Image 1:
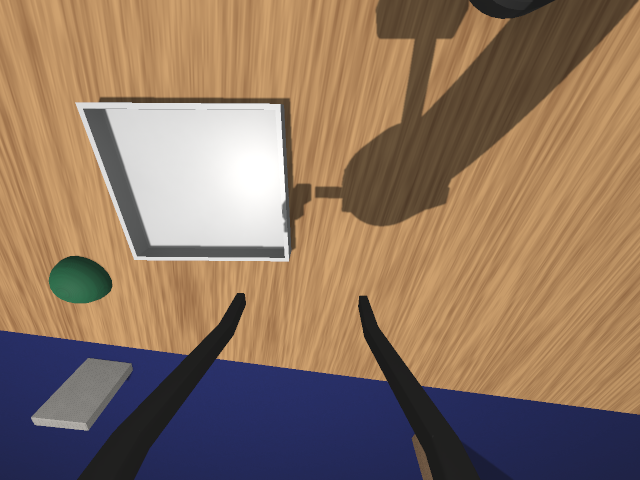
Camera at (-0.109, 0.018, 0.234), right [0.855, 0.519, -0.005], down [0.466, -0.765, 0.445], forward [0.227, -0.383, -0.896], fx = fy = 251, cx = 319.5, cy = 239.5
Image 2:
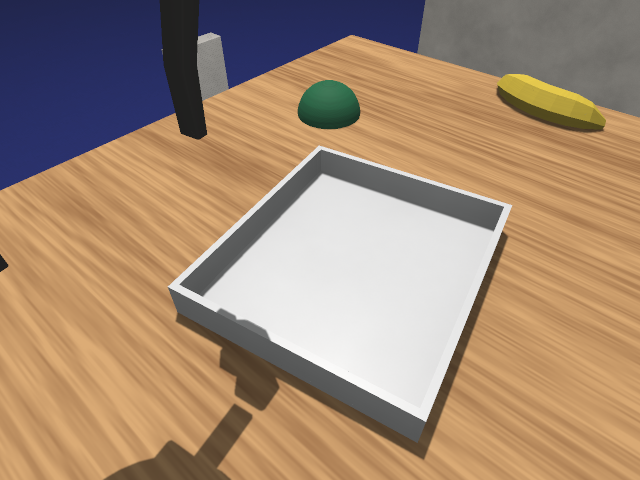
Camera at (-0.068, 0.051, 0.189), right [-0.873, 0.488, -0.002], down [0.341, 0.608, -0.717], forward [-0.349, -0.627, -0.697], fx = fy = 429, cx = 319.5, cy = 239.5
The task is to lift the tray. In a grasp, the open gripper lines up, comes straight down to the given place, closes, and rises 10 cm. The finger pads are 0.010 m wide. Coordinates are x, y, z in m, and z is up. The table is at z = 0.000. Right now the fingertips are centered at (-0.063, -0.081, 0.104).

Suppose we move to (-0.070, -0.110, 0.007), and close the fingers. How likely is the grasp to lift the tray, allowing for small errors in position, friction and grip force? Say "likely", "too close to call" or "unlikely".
unlikely

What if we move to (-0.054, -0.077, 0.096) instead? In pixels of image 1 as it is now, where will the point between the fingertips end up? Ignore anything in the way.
(316, 294)

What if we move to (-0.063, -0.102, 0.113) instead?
(285, 330)
